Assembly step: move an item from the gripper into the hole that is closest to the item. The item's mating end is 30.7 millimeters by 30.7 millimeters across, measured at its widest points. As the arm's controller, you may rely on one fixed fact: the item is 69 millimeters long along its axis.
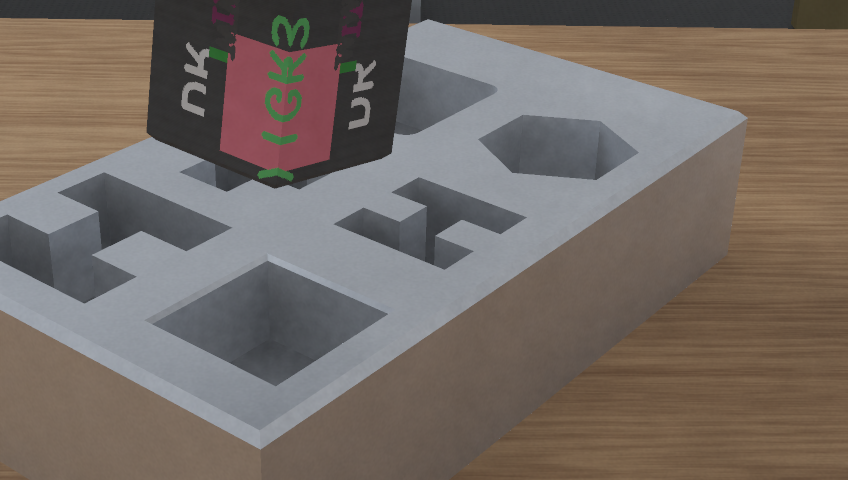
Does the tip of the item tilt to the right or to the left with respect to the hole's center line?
left
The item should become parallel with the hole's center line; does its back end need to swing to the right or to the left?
left
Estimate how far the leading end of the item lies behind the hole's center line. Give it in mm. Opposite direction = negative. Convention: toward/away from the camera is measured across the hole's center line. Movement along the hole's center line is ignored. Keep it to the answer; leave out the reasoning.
4.2
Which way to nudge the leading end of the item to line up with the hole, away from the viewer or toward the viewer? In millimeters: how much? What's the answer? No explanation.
4.2 mm toward
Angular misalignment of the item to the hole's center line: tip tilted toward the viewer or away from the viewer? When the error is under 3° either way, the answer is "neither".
toward
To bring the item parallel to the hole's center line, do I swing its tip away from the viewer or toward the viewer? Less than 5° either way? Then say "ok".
away
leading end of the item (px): [270, 149]
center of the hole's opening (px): [271, 314]
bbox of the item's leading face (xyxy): [155, 115, 381, 188]
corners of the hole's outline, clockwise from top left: [151, 319], [267, 256], [388, 309], [275, 382]
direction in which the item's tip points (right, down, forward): [-0.13, 0.92, 0.36]
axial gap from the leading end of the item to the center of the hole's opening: 31.9 mm
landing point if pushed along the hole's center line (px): [274, 303]
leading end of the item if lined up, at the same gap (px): [267, 159]
